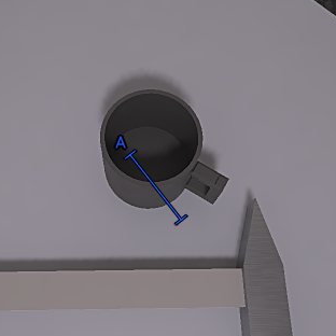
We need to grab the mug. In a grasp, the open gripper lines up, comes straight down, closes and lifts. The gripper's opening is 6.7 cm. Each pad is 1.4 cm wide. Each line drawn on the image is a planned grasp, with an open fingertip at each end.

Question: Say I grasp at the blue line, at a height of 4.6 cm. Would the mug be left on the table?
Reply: No
